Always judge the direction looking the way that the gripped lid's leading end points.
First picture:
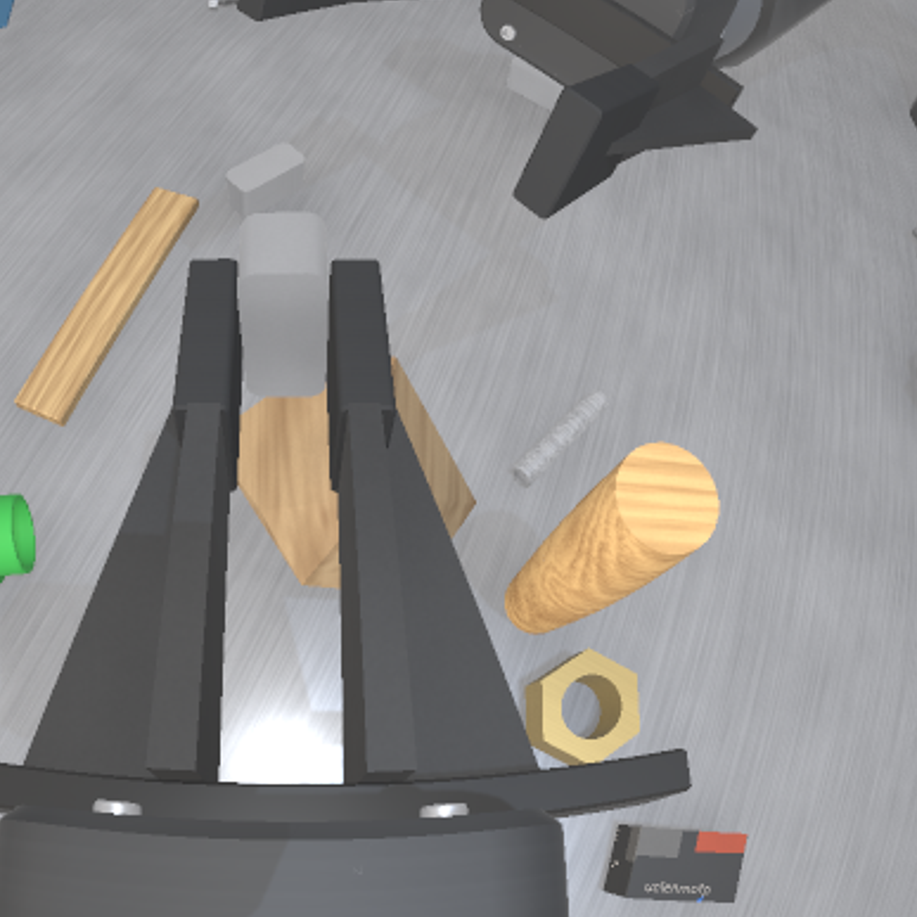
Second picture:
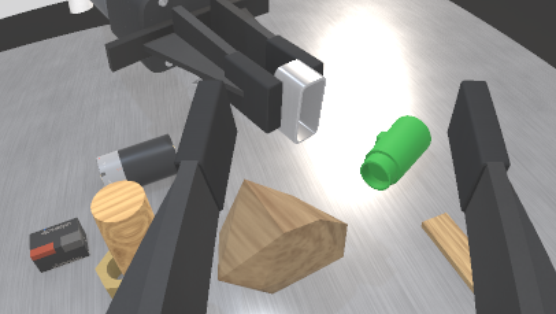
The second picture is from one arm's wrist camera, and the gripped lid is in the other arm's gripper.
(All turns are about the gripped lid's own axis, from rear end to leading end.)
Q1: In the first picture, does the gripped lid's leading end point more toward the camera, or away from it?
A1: away

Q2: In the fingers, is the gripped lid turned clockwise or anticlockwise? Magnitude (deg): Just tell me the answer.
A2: 1° anticlockwise
